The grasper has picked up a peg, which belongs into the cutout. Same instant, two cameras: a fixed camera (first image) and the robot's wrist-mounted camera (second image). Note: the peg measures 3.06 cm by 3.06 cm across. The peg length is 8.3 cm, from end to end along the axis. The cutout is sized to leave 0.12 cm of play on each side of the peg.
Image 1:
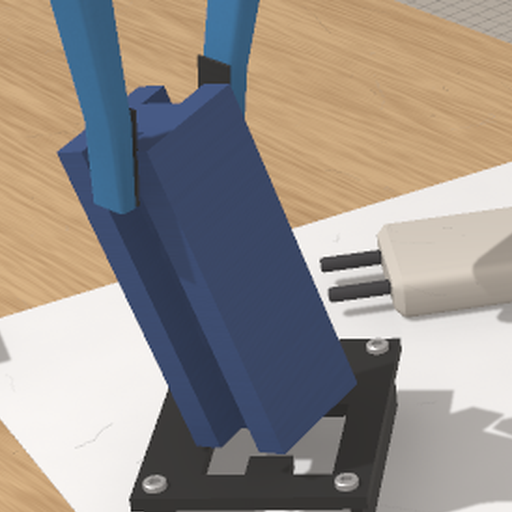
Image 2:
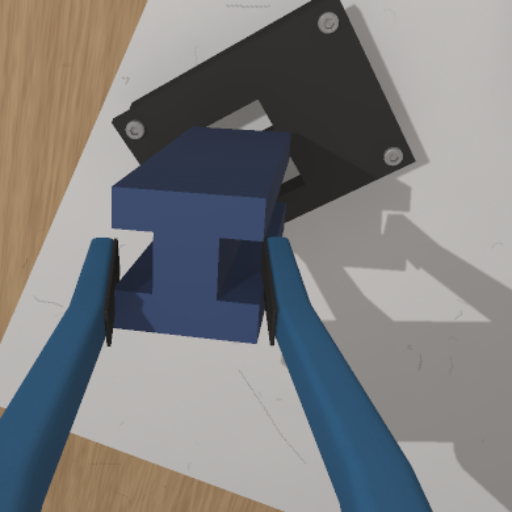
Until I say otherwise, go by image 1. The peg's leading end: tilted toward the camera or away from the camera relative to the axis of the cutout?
Toward

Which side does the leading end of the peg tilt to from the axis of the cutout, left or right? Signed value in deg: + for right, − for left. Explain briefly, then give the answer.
Leading end at [276, 414]
50 mm back along its center line: [199, 242]
If it were straight, that would be at [252, 234]
The difference has a component of 54.5 px left
At about 4.22 px/mm, that's 54.5 / 4.22 = 12.9 mm
Its rear end leans asin(12.9 / 50) = 15° that way, so its leading end points right
Answer: 15

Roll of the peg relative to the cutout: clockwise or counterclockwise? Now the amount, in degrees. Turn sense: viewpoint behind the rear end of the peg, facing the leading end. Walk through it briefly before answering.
Across its leading end, its midline runs from [239, 450] to [312, 380]
Matched to the cutout, that would run from [267, 447] to [285, 383]
So it's rolled about 31° clockwise
Answer: Clockwise, 31°

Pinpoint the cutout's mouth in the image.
[276, 439]

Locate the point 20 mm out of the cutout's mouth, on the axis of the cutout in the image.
[266, 369]

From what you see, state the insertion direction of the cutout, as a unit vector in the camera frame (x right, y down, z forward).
[0.07, 0.80, 0.60]

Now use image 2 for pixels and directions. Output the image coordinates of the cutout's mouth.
[236, 166]

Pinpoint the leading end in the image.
[238, 178]

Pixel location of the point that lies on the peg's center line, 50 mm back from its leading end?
[212, 221]

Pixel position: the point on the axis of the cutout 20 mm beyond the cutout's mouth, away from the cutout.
[236, 194]

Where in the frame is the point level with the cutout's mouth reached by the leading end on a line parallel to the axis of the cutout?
[238, 168]

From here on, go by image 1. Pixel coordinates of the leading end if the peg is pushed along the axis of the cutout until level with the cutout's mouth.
[280, 438]

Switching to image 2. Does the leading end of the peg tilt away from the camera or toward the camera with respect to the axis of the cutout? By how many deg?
Away, 13°

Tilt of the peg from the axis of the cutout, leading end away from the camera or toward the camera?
Away
